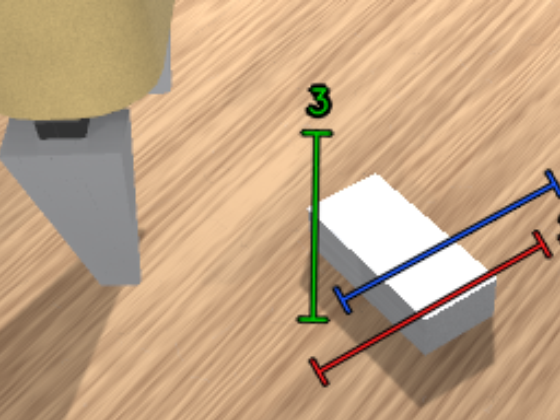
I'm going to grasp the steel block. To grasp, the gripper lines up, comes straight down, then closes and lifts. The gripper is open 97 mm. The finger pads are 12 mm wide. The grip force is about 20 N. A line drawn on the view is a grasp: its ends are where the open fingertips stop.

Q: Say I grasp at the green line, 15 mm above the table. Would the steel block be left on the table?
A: Yes.
